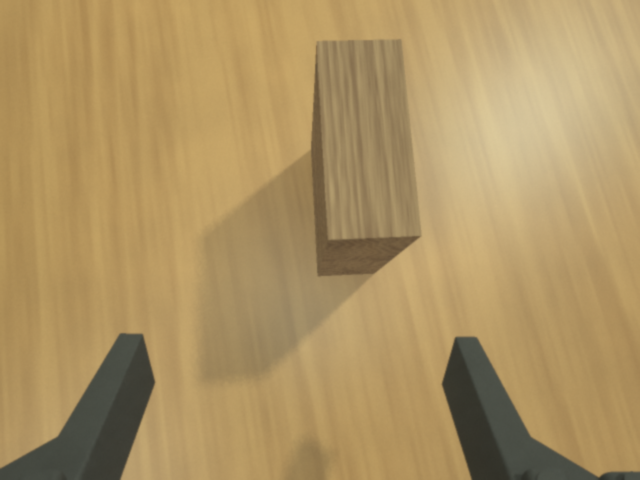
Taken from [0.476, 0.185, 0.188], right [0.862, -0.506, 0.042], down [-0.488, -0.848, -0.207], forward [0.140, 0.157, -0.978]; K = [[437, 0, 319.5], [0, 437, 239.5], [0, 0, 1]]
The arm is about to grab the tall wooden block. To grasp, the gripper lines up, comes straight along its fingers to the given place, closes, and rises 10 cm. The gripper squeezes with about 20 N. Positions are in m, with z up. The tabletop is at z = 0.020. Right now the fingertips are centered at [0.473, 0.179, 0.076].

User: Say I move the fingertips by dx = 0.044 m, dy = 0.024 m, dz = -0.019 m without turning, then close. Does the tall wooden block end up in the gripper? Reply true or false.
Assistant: true
